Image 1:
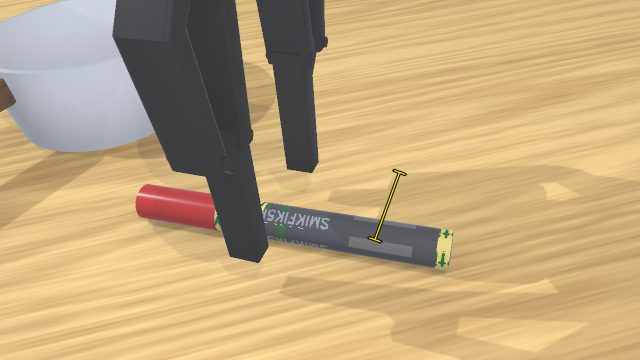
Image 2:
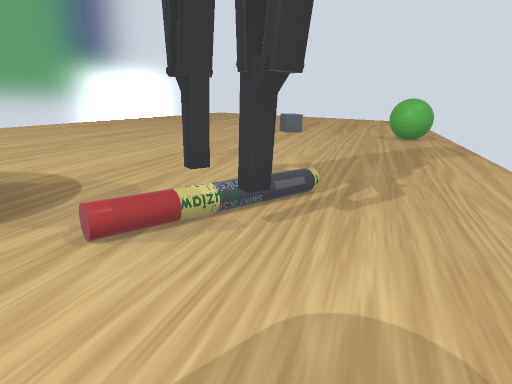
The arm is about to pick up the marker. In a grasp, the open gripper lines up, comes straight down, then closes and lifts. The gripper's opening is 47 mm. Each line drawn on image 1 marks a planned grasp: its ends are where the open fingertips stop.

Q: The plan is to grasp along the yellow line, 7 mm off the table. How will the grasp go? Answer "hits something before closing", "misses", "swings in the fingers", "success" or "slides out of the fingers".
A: hits something before closing

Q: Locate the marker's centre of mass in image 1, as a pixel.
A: (284, 223)
